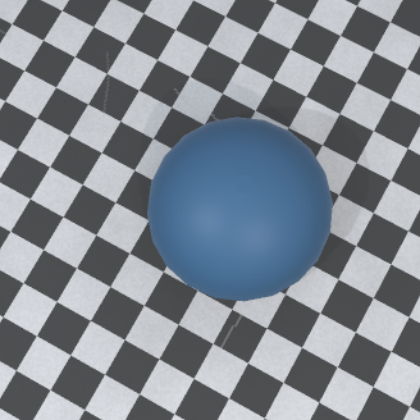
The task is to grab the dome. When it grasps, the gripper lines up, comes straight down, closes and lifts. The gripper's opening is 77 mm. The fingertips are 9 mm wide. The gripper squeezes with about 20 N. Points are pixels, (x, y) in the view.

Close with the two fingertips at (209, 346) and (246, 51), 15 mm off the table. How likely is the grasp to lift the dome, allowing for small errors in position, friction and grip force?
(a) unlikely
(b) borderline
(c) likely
b
